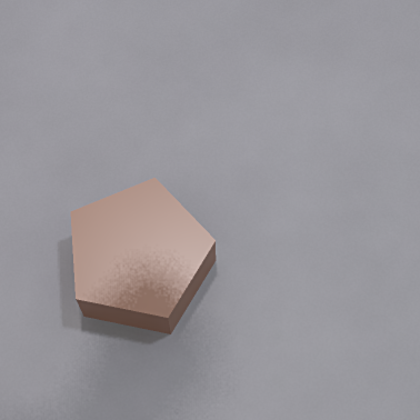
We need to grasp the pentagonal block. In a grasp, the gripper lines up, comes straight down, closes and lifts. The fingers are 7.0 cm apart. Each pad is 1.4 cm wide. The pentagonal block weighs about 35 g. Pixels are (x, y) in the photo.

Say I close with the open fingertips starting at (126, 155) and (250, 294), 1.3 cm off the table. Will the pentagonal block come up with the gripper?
Yes.
